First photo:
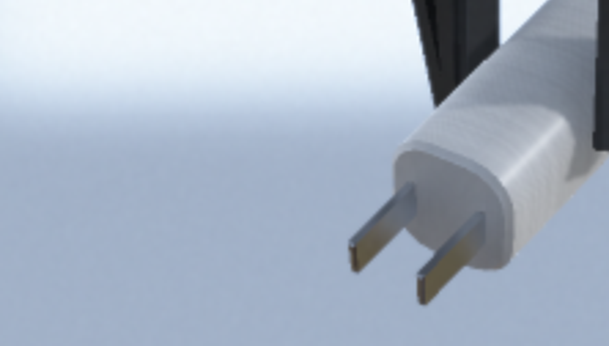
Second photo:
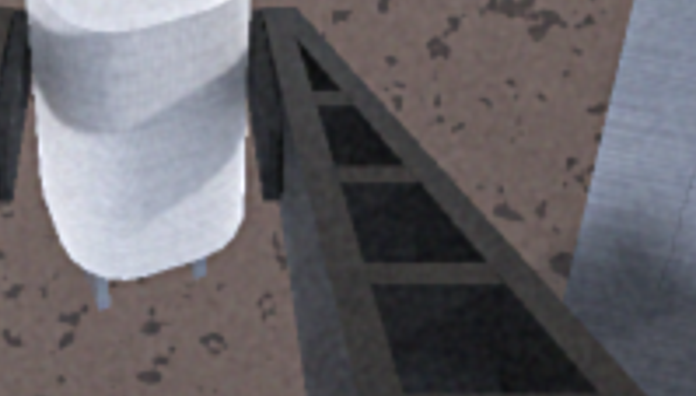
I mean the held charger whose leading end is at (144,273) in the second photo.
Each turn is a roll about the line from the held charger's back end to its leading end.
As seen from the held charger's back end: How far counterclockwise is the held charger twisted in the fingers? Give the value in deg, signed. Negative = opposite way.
20

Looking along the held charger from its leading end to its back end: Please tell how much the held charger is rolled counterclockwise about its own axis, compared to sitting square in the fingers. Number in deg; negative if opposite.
-20
